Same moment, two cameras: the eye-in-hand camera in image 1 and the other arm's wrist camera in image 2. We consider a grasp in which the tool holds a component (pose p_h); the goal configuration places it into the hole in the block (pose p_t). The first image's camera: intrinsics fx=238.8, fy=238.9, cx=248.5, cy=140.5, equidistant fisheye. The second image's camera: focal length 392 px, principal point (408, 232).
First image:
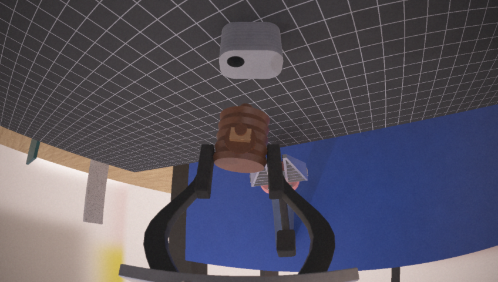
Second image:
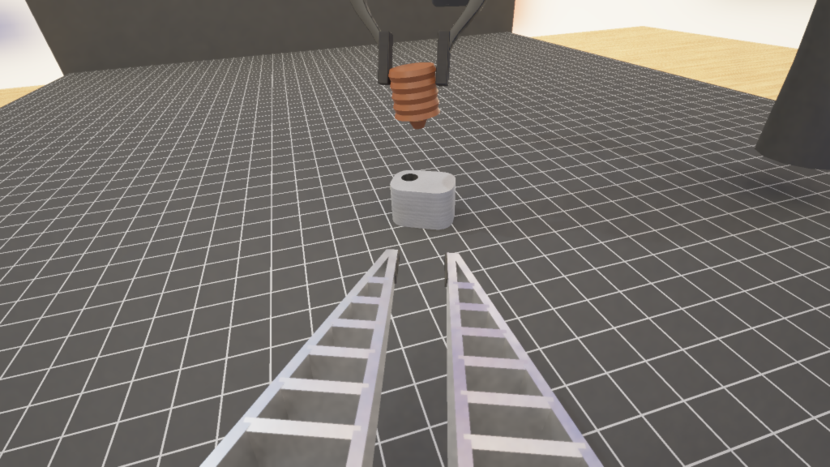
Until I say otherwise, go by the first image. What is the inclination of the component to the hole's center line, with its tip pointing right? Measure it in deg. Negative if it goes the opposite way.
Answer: +6
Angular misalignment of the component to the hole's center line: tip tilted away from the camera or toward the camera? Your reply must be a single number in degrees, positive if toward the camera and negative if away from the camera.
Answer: -1
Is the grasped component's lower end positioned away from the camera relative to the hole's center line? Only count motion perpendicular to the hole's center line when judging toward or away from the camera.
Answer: no
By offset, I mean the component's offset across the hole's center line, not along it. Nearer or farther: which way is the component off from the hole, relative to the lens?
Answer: Nearer
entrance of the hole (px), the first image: (235, 61)
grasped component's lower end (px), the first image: (246, 106)
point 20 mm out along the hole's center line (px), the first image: (234, 84)
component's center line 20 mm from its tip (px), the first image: (242, 135)
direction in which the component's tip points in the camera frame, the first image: [0.10, -0.92, 0.38]
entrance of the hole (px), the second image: (409, 177)
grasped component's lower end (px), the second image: (418, 127)
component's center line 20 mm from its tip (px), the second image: (415, 97)
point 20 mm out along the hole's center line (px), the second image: (408, 151)
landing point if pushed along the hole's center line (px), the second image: (420, 177)
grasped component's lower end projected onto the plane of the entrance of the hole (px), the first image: (246, 60)
